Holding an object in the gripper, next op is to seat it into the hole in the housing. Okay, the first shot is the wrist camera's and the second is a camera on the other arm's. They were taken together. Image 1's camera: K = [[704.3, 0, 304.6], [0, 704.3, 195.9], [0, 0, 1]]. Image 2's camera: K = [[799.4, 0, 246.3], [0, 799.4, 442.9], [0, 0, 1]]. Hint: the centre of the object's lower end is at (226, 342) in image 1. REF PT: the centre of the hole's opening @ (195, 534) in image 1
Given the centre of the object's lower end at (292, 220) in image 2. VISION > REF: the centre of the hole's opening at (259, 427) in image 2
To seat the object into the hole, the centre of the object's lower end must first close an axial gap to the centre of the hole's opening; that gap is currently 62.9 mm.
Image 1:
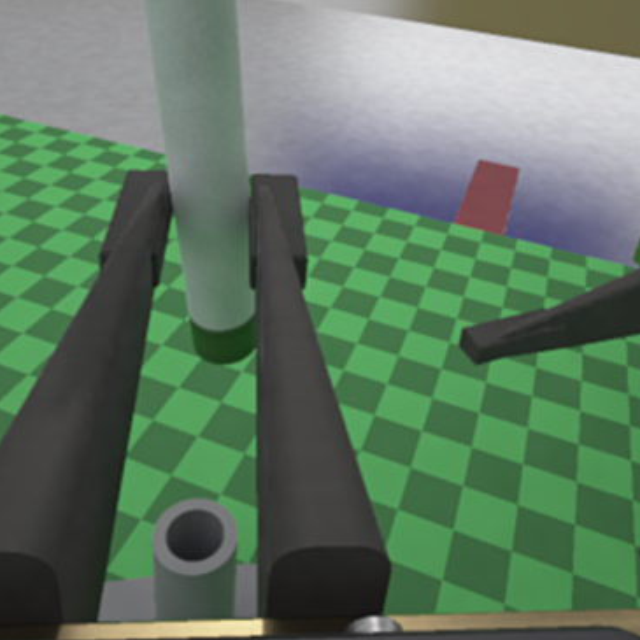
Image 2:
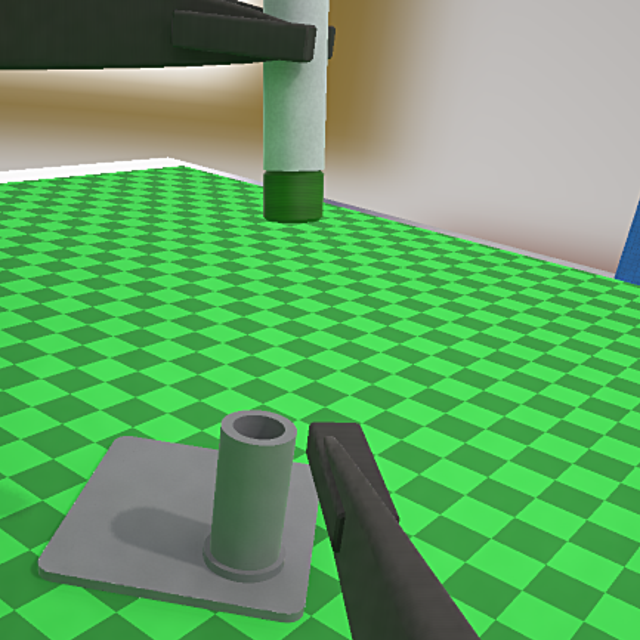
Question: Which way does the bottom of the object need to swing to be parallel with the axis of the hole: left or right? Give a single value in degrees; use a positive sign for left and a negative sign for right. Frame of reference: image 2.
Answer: +6
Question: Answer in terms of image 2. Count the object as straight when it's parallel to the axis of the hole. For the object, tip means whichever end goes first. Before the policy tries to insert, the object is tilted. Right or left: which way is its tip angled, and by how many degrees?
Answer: Right, 6 degrees
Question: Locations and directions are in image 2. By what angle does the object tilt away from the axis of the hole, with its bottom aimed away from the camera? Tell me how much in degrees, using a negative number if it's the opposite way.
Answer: -6
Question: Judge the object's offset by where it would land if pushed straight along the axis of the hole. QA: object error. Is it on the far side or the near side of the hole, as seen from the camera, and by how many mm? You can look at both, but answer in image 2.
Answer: Near side, 7.5 mm
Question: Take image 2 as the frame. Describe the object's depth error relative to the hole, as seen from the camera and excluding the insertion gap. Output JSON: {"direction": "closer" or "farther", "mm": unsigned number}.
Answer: {"direction": "closer", "mm": 7.5}
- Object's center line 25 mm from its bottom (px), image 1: (217, 261)
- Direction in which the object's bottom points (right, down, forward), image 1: [0.01, 0.81, 0.59]
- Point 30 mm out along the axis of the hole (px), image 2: (270, 332)
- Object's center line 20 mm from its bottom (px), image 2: (293, 135)
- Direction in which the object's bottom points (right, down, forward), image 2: [0.01, 0.93, 0.37]
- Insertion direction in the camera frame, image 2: [-0.10, 0.87, 0.48]
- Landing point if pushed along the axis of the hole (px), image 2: (265, 439)
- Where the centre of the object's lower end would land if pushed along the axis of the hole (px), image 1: (221, 521)
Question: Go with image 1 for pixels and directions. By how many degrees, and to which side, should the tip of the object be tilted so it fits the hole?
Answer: 5° to the left
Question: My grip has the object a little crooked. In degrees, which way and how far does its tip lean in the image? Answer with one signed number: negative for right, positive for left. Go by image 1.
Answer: -5°
